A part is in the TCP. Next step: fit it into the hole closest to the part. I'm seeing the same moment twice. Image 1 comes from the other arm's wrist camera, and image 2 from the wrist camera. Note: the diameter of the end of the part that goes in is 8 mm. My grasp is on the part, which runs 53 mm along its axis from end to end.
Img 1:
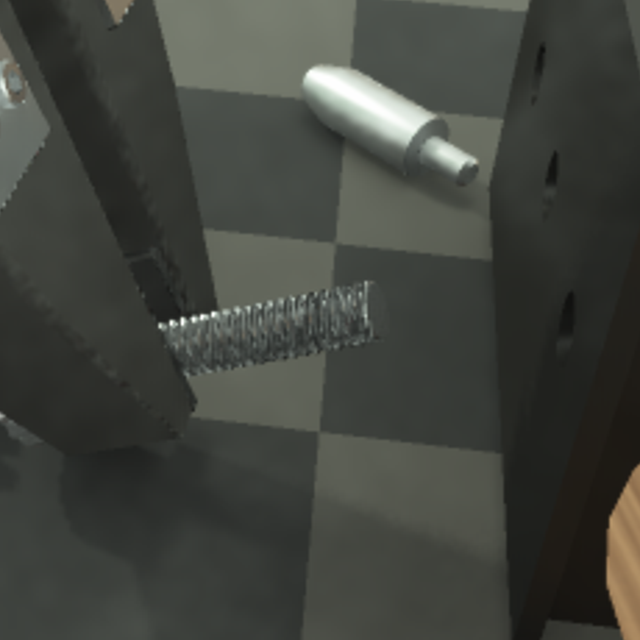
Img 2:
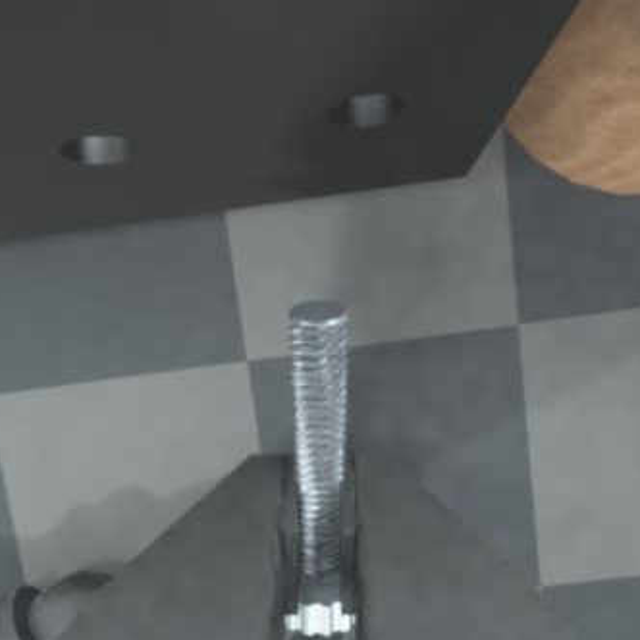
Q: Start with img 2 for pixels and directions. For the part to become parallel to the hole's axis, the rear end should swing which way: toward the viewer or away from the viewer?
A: toward
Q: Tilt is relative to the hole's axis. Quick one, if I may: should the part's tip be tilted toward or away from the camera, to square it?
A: Away
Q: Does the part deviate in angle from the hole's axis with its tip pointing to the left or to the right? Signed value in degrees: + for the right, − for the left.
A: 8
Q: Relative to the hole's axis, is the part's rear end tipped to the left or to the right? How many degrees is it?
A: left, 8 degrees
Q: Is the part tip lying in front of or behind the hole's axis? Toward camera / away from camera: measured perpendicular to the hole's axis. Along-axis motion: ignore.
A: behind
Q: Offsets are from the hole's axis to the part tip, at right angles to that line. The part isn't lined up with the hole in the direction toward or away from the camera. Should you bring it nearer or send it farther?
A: Nearer
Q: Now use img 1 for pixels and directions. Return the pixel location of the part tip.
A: (378, 310)
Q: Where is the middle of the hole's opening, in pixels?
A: (565, 330)
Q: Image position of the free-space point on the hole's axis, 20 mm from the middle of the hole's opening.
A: (391, 310)
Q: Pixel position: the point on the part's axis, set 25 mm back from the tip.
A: (198, 345)
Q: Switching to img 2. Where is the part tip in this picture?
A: (318, 310)
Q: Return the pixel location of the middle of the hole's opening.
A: (366, 112)
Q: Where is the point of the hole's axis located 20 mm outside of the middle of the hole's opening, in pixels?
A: (385, 288)
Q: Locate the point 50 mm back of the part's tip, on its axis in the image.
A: (320, 581)
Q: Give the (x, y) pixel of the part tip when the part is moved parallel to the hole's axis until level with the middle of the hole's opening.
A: (297, 141)
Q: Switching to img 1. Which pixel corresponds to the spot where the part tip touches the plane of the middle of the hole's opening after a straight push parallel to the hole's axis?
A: (549, 330)
